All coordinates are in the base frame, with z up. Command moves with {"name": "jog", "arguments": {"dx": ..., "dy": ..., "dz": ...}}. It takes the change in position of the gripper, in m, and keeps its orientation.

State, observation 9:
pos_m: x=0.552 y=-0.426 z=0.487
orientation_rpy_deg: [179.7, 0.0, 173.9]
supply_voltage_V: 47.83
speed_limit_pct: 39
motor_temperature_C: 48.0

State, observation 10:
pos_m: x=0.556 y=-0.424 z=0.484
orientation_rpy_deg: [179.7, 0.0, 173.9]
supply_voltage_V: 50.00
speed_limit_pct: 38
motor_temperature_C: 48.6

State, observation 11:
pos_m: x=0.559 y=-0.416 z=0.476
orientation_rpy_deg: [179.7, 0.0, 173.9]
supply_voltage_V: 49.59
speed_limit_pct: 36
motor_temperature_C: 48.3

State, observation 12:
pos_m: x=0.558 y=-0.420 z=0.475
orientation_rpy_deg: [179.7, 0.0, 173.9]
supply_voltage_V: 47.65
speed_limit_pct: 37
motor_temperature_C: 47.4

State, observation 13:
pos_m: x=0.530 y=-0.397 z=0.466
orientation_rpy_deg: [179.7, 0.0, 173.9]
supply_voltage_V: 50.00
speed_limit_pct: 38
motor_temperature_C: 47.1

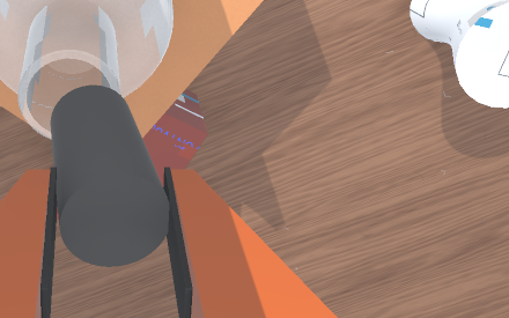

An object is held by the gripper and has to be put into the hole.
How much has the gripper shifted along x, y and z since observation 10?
x=-0.026 y=0.027 z=-0.018
